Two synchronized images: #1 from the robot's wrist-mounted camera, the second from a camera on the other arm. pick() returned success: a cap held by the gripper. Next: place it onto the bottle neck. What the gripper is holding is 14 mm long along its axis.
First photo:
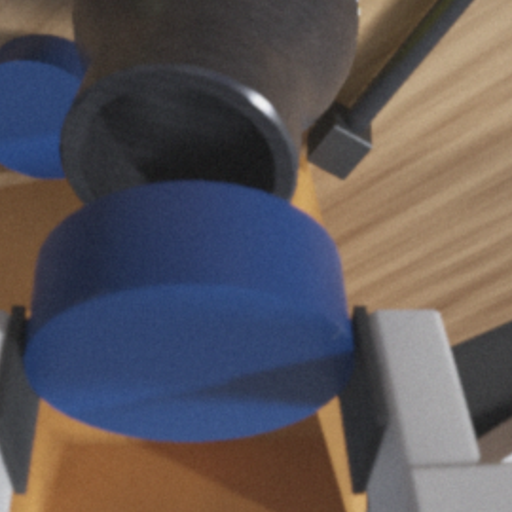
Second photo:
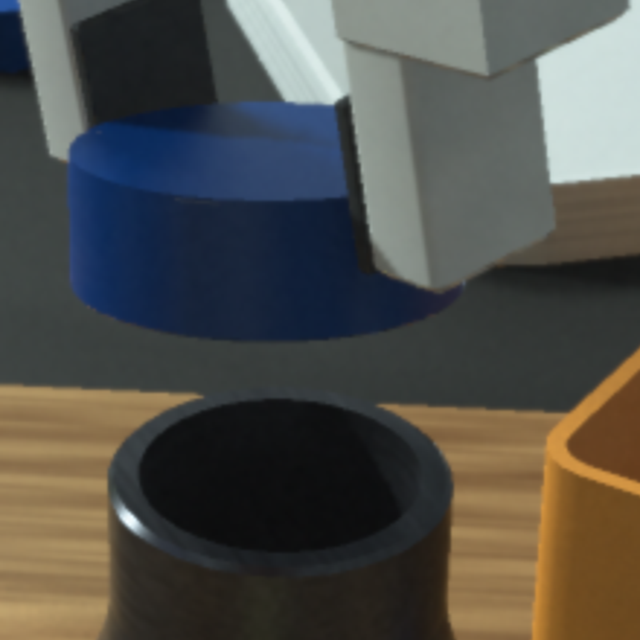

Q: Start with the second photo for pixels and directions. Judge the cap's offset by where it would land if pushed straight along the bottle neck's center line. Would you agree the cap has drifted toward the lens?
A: No
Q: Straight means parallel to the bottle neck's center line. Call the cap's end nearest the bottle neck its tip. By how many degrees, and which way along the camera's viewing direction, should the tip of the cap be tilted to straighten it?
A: 12° away from the camera
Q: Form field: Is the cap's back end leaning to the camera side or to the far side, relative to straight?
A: The back end leans 12° to the far side.
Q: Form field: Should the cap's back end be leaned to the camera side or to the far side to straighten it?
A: The back end should be leaned 12° to the camera side.
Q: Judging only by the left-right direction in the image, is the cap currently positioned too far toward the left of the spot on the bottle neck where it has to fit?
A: Yes
